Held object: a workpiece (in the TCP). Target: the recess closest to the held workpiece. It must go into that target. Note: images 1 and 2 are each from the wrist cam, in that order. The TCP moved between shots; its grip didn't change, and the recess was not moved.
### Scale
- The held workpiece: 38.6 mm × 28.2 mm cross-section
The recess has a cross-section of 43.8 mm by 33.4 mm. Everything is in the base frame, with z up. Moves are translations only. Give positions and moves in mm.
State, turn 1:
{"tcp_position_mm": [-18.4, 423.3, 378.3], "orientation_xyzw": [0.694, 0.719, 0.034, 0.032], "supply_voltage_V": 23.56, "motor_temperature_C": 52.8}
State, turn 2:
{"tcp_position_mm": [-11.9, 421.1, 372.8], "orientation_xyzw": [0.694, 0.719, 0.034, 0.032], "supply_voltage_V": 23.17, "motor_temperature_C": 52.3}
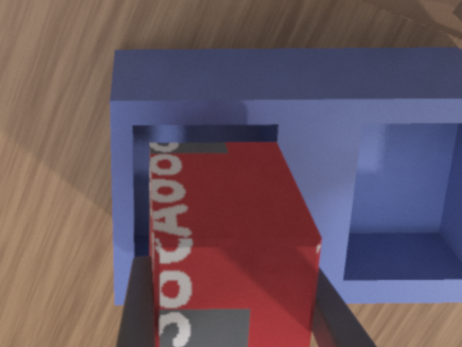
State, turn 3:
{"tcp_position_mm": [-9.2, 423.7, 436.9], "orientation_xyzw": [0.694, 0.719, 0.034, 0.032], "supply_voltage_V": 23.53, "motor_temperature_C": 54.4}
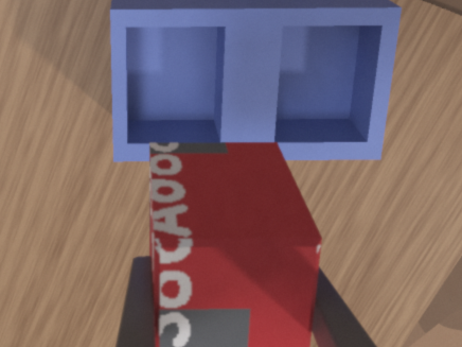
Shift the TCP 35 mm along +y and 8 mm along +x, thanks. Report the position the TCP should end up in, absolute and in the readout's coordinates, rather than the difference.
[-1.2, 458.7, 436.9]
